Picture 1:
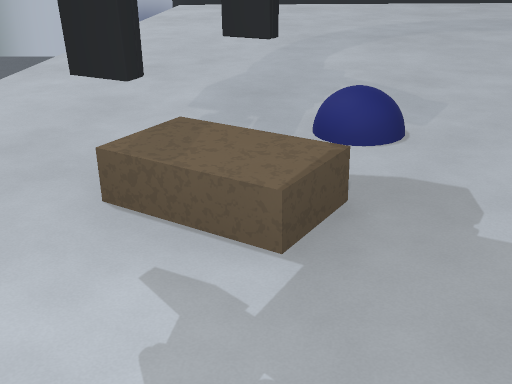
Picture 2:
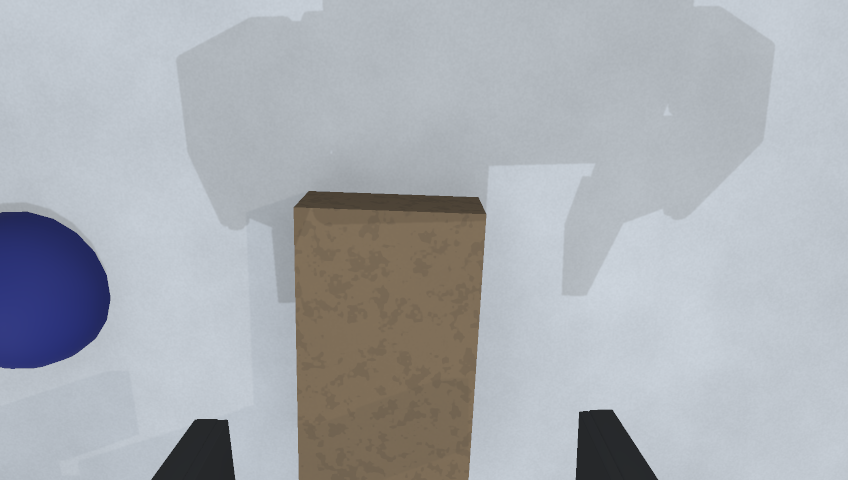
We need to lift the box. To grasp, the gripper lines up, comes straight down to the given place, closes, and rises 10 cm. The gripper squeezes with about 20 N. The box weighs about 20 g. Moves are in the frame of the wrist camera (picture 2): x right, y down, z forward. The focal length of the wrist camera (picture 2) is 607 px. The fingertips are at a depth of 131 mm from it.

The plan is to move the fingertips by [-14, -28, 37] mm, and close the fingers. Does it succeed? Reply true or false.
true

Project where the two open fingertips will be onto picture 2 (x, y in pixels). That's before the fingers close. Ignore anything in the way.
[225, 314] and [492, 307]

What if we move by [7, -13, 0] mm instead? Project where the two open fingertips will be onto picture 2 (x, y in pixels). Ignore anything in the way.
[267, 400] and [609, 392]

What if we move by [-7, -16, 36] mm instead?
[247, 357] and [516, 351]

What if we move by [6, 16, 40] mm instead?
[300, 466] and [563, 460]
